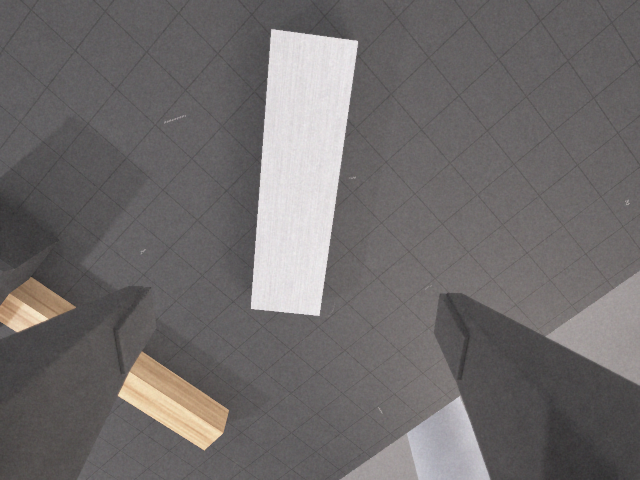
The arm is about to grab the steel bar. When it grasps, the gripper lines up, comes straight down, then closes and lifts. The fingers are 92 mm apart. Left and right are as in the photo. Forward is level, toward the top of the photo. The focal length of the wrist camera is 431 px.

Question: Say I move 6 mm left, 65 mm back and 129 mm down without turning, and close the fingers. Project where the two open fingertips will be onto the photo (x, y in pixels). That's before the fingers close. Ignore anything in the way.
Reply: (227, 293) and (366, 296)

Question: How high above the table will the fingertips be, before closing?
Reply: 4 mm

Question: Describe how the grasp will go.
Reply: It swings in the fingers, since they grip too far from its center of mass.

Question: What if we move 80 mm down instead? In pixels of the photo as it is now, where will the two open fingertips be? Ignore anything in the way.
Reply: (210, 225) and (394, 229)

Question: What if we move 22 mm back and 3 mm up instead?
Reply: (160, 370) and (432, 374)

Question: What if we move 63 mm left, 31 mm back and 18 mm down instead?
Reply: (18, 353) and (256, 357)

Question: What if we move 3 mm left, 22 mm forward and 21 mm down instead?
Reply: (158, 221) and (418, 227)

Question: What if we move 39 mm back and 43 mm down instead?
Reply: (200, 333) and (402, 337)

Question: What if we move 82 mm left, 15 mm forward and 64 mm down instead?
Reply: (16, 206) and (222, 211)

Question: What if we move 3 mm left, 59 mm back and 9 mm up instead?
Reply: (161, 464) and (419, 467)

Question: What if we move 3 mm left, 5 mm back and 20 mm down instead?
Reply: (167, 290) and (413, 295)
